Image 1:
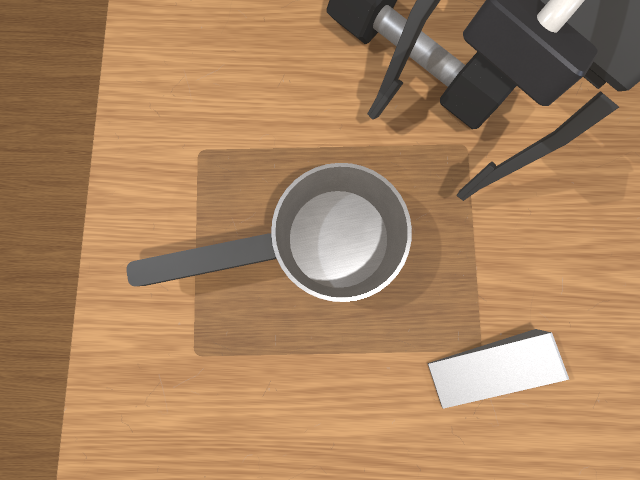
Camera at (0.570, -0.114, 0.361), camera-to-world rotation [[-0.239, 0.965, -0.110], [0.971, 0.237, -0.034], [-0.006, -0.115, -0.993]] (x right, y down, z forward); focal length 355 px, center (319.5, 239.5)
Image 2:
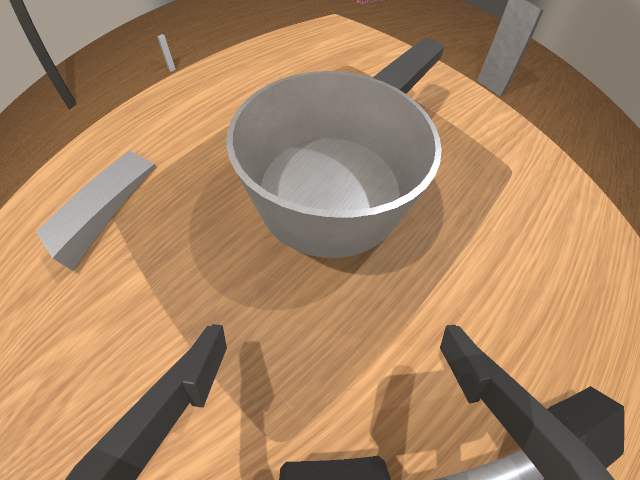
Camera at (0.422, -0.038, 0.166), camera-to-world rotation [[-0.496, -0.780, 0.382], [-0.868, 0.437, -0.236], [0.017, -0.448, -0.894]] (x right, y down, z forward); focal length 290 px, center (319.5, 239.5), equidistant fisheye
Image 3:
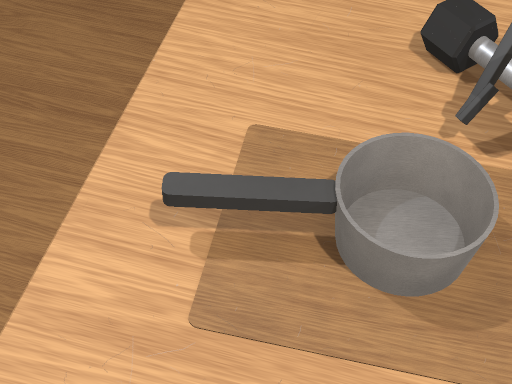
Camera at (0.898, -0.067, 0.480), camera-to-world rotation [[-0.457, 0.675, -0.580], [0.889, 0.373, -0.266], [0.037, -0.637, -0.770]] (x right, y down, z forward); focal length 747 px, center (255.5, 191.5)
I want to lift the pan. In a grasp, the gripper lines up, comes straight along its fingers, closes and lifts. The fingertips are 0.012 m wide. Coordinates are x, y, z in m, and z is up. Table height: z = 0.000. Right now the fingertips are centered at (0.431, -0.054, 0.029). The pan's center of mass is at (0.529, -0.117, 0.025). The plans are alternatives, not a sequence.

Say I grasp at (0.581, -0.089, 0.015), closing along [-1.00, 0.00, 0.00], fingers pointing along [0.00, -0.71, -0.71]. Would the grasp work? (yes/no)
no

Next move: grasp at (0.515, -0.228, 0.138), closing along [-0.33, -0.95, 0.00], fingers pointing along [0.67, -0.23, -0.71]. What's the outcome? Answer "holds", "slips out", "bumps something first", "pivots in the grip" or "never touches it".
never touches it

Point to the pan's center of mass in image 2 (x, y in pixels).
(340, 158)

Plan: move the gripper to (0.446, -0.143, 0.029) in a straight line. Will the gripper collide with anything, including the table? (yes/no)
yes

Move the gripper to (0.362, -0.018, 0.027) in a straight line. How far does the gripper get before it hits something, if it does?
About 0.060 m
